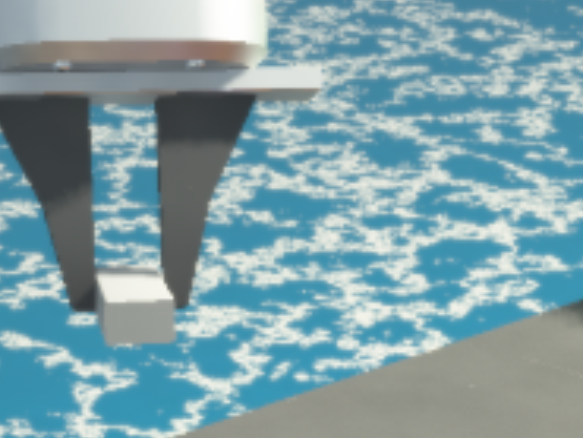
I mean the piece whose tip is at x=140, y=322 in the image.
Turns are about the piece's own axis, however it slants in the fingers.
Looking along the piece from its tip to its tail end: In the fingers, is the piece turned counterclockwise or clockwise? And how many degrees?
counterclockwise, 1°

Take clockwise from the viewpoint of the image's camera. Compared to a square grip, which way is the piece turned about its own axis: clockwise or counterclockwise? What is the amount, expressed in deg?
counterclockwise, 1°

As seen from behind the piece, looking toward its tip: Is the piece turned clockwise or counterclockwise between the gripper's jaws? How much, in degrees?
clockwise, 1°
